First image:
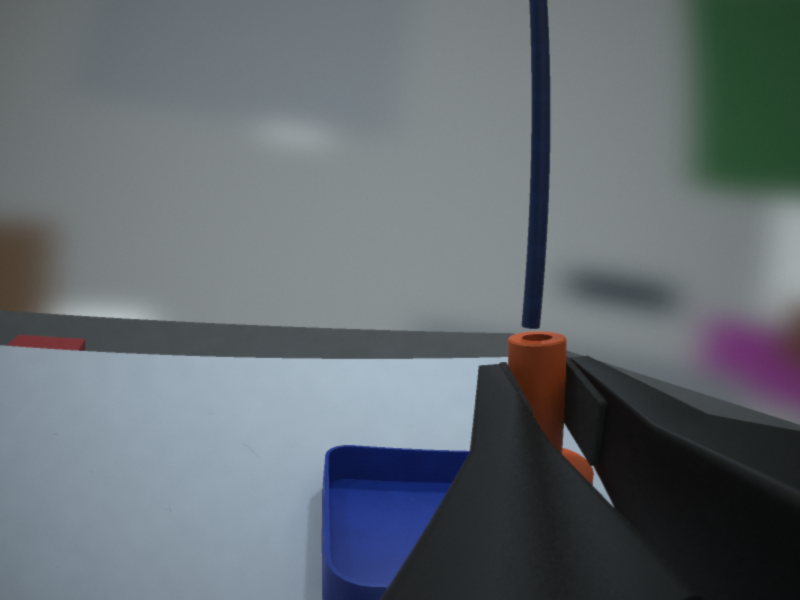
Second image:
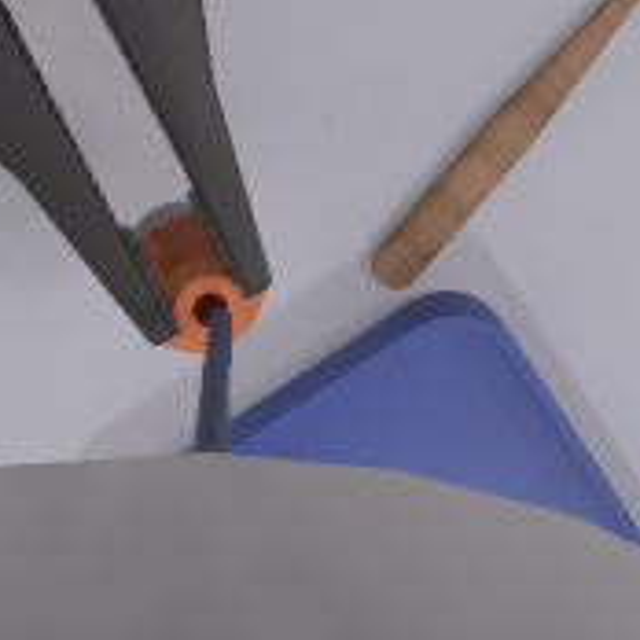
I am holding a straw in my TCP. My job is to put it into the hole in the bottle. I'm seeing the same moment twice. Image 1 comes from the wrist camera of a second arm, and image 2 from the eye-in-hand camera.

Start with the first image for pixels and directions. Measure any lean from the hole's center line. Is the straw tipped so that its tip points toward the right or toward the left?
Its tip points toward the left.

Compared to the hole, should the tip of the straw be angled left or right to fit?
Right.

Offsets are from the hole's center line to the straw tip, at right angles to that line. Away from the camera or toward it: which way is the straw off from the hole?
away

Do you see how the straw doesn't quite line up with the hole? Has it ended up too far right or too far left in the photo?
It's ended up too far left.

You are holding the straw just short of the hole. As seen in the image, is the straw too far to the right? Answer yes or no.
No
